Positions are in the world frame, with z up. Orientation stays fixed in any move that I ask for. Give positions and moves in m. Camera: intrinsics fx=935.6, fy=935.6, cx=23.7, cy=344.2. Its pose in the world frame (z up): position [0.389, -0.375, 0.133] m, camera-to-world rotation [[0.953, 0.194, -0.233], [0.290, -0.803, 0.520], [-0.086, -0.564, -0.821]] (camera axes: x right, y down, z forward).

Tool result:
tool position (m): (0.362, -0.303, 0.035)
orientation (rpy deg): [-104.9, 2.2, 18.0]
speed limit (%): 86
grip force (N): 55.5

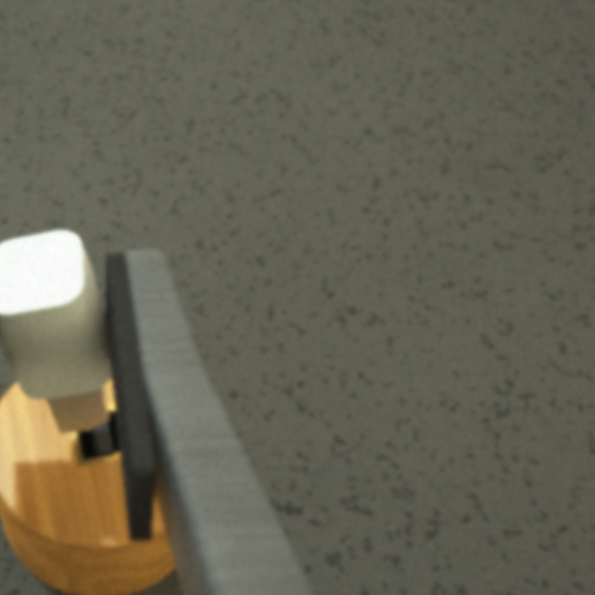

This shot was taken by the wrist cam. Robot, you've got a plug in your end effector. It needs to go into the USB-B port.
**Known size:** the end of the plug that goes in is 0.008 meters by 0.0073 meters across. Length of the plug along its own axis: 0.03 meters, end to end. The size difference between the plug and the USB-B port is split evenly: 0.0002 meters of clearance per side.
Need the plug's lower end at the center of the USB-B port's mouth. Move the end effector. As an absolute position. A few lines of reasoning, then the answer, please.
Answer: Now at (0.362, -0.303, 0.035)
Move by (0.002, 0.001, -0.008)
x: 0.362 + 0.002 = 0.364
y: -0.303 + 0.001 = -0.302
z: 0.035 - 0.008 = 0.027
Answer: (0.364, -0.302, 0.027)
